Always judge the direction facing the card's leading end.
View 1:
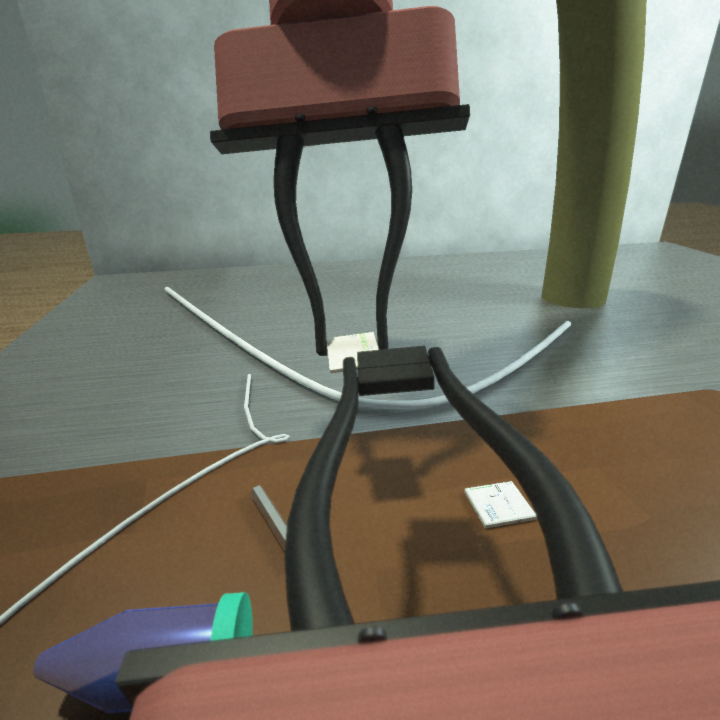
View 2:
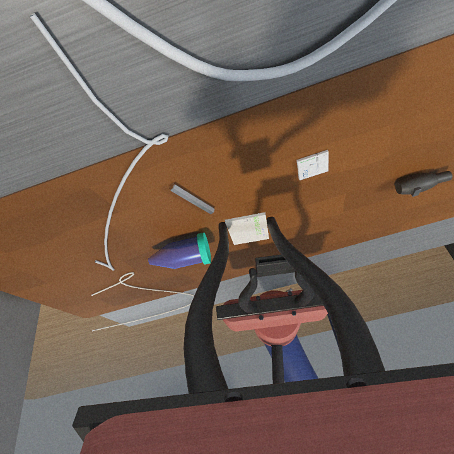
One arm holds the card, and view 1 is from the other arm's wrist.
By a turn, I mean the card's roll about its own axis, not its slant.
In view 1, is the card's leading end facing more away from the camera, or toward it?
toward

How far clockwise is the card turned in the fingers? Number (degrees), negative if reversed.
0.0

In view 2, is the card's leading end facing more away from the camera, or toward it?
away
